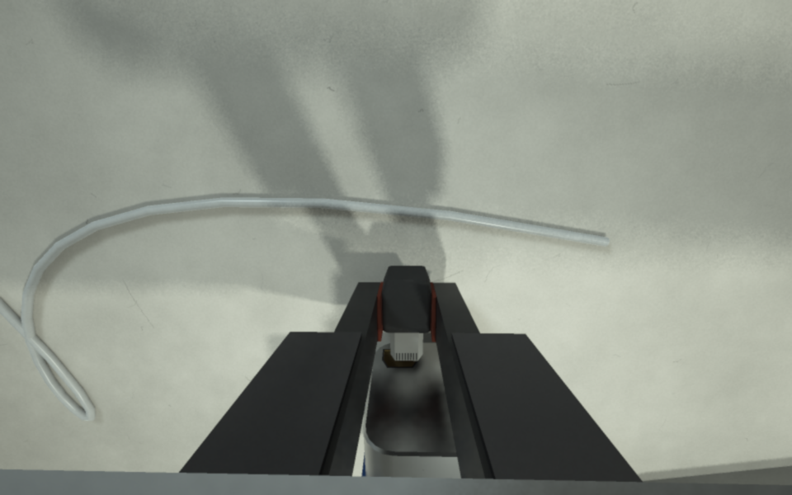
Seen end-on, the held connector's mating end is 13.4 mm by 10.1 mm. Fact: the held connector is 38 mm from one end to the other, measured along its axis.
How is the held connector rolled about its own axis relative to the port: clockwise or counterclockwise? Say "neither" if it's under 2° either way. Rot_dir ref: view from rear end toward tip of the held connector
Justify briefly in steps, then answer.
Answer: Across its tip, its midline runs from (390, 352) to (422, 353)
Matched to the port, that would run from (390, 352) to (422, 353)
So it's rolled about 0°
=> neither
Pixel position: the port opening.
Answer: (400, 358)
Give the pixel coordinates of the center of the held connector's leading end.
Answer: (406, 353)
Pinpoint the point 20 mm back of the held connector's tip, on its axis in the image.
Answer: (406, 312)
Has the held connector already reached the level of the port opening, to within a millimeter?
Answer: No
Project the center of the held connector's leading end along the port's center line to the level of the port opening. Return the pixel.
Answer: (406, 358)
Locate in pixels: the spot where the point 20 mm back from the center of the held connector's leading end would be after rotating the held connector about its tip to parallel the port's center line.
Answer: (406, 312)
